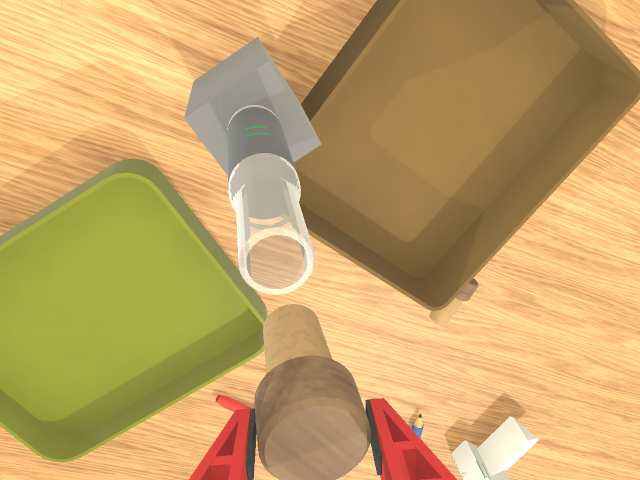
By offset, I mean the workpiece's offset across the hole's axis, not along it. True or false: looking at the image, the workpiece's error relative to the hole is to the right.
True

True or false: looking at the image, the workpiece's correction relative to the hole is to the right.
False

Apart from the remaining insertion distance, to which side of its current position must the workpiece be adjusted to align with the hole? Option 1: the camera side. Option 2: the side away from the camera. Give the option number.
1

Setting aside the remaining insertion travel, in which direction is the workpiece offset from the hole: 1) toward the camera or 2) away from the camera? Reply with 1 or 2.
2

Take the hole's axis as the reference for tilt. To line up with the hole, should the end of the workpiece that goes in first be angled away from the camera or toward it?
toward
